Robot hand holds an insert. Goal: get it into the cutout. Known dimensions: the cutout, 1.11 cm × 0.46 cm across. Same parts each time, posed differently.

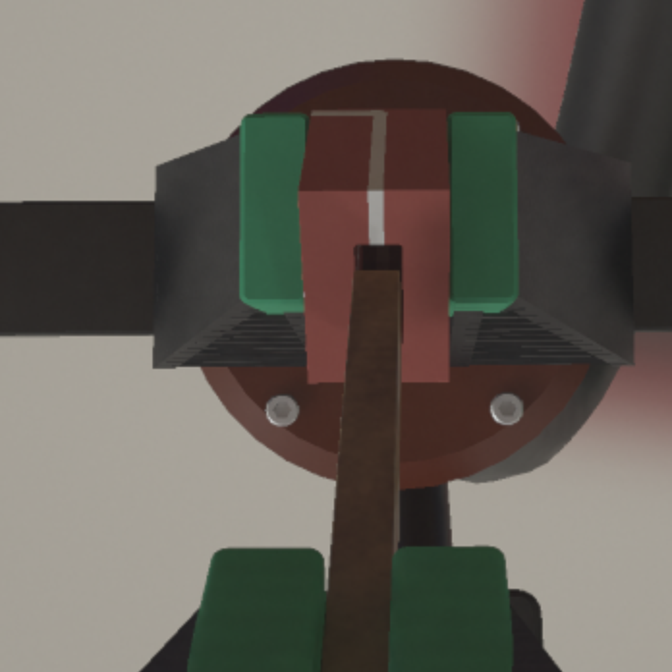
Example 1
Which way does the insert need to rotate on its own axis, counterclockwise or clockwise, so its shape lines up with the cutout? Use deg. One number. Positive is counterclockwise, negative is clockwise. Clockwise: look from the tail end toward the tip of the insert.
0
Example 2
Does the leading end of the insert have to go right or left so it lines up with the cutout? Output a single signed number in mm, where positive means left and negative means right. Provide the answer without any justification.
0
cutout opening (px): (379, 295)
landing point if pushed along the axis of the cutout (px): (379, 295)
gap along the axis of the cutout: 5 mm

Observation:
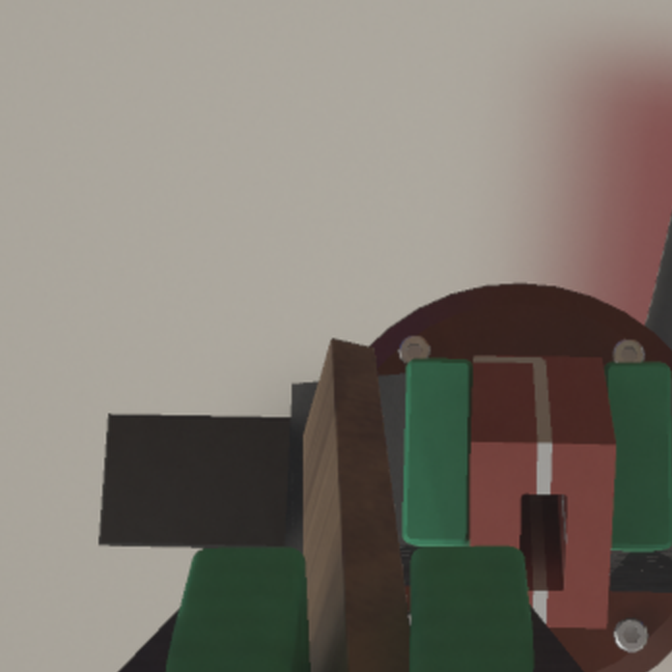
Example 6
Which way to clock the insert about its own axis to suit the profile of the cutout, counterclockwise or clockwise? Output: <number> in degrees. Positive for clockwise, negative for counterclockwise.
-16
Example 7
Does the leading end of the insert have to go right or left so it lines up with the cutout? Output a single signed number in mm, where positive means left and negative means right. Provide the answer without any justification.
-21
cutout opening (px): (542, 543)
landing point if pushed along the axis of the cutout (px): (339, 390)
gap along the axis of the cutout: 1 mm

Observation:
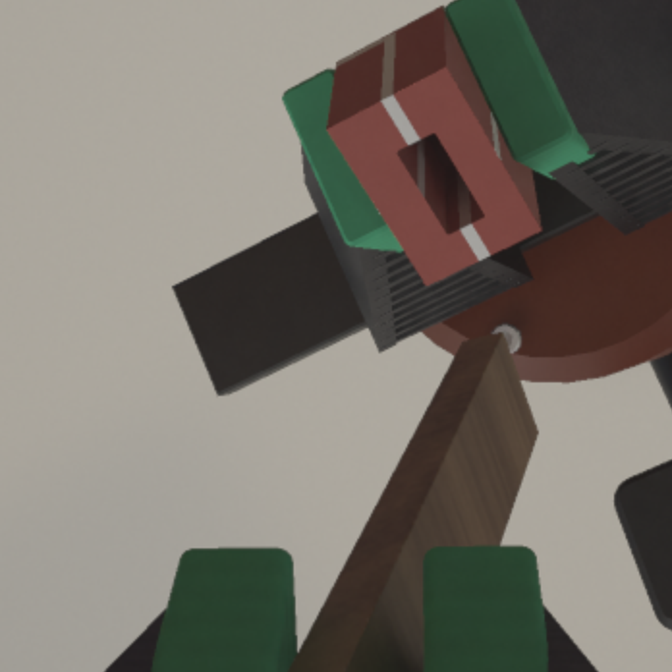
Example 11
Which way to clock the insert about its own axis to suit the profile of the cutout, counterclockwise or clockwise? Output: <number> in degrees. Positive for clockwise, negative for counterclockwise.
-8
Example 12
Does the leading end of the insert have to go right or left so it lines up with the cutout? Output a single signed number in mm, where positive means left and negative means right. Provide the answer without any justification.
4
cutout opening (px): (441, 184)
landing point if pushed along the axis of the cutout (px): (489, 274)
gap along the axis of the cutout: 22 mm

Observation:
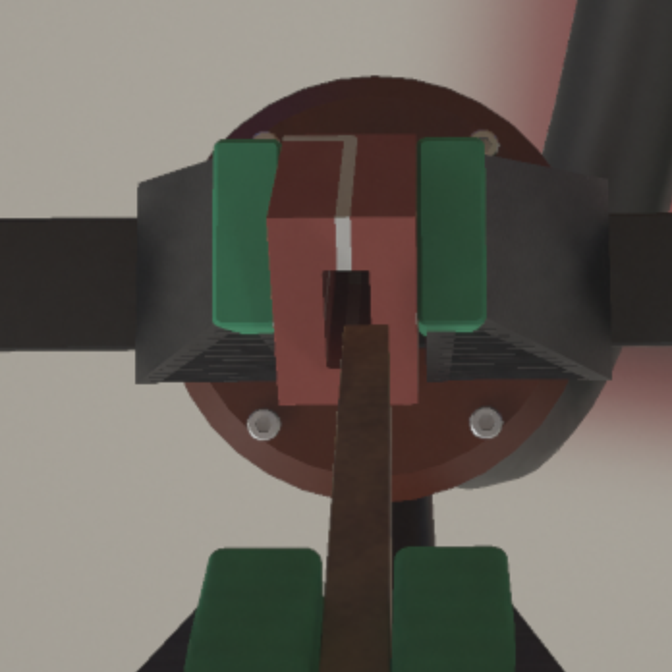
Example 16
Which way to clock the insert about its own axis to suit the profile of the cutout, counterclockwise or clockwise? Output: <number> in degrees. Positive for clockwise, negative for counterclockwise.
0
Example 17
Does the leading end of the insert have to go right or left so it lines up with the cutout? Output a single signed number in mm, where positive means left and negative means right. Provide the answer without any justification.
2
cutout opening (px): (347, 320)
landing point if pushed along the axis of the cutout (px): (369, 344)
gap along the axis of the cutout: 6 mm
